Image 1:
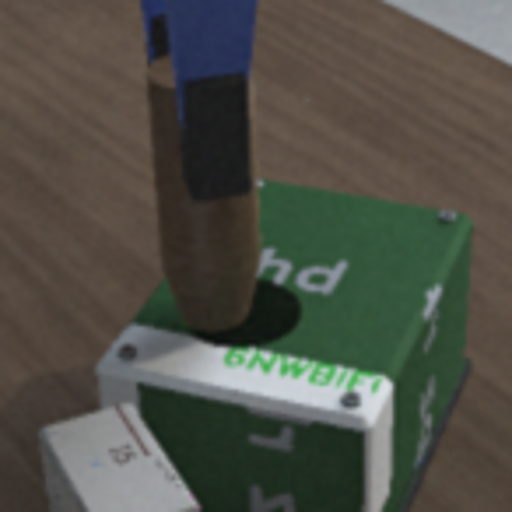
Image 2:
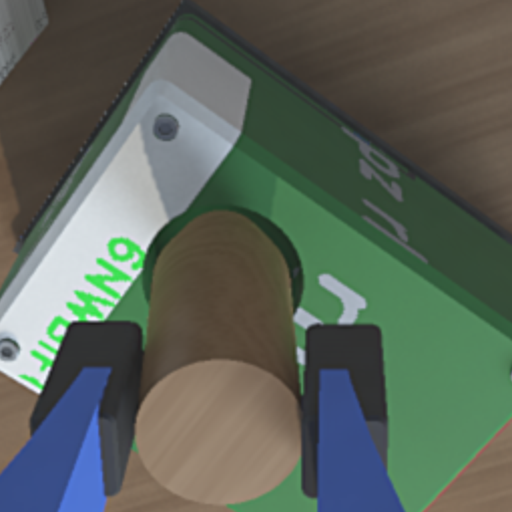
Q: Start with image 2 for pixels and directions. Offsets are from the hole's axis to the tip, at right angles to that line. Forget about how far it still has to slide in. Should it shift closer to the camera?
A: No

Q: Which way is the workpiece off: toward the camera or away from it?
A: Toward the camera, 5 mm.

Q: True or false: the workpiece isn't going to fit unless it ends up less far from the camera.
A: False

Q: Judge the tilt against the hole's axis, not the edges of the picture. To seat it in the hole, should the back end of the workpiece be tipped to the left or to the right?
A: left

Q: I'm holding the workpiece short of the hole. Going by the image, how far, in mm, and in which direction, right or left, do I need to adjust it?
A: 1 mm, right
